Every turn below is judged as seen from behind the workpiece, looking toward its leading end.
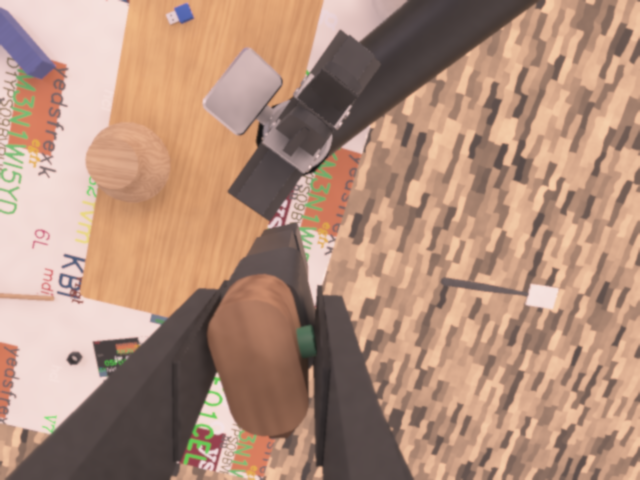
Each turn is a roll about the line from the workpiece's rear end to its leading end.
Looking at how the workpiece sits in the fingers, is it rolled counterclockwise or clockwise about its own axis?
Counterclockwise
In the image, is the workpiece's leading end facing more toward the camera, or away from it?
Away
